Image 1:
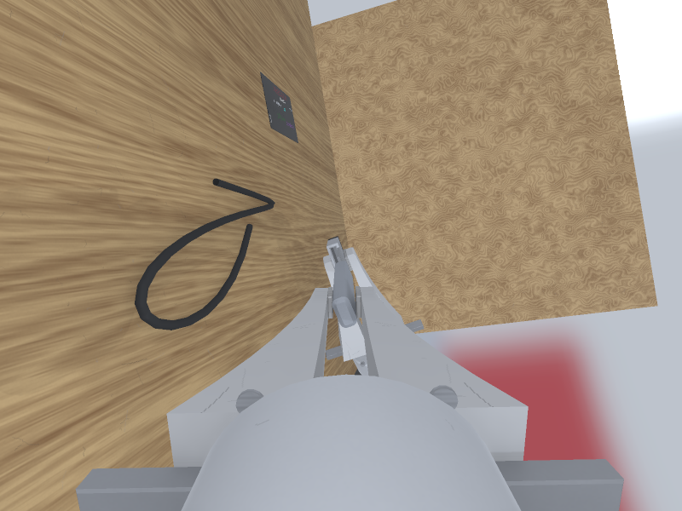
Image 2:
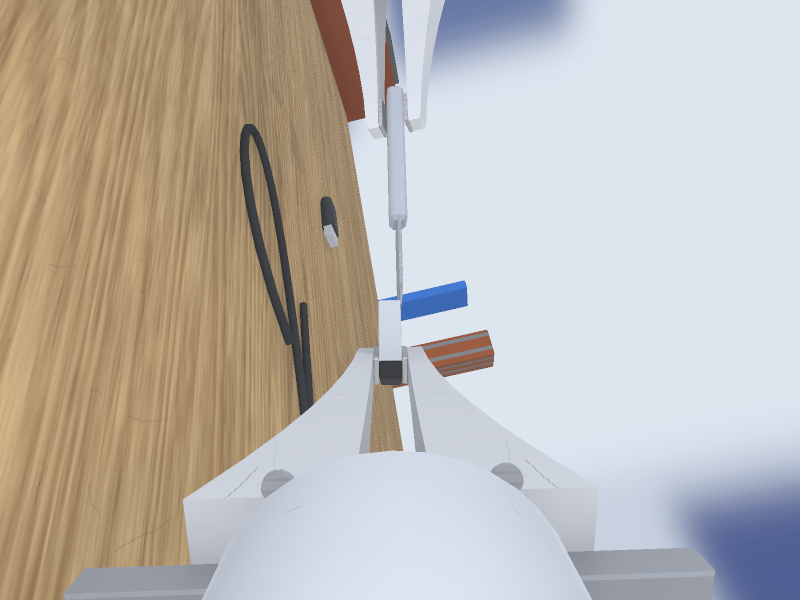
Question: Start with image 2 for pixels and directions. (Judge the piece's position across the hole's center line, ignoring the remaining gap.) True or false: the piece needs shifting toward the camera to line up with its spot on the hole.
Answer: True

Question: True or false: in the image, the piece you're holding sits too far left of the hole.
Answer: False
